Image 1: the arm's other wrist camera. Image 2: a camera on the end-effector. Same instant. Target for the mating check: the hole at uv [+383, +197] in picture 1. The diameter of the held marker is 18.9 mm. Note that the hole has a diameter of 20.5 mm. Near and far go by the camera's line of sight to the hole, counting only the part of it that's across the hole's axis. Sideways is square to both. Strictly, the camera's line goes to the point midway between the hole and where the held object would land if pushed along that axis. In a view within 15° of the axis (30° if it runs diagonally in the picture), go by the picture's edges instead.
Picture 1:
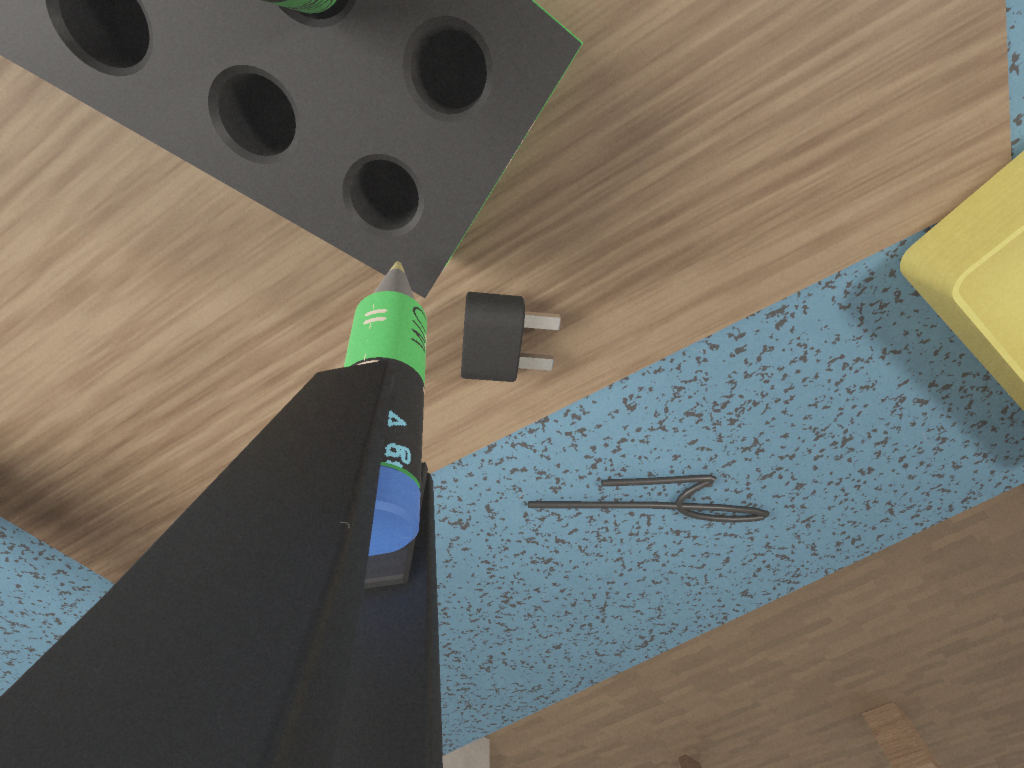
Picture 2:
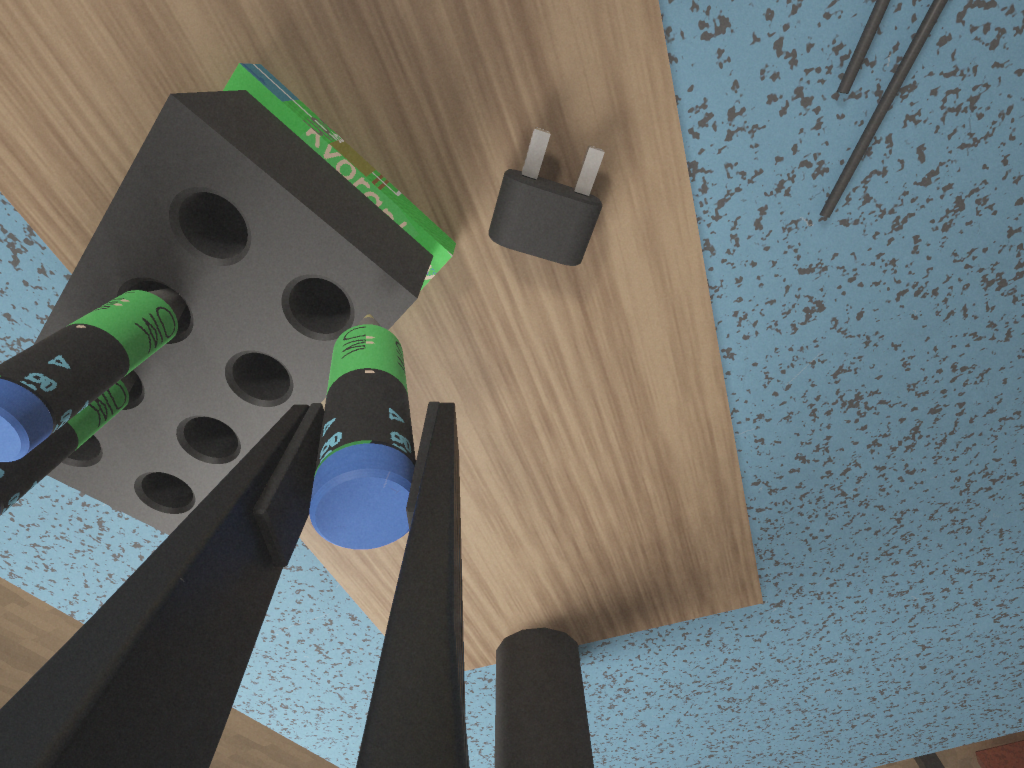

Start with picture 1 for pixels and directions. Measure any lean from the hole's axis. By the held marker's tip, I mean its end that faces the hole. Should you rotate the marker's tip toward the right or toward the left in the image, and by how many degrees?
Toward the right, 9.7°
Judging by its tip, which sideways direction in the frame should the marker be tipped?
Right
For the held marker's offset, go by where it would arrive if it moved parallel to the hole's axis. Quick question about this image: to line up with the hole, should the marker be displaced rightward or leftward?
It should be displaced leftward.
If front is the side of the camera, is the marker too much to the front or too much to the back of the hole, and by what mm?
Too much to the back, 13.1 mm.
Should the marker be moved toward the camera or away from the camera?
toward the camera
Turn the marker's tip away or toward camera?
away
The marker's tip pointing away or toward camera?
toward
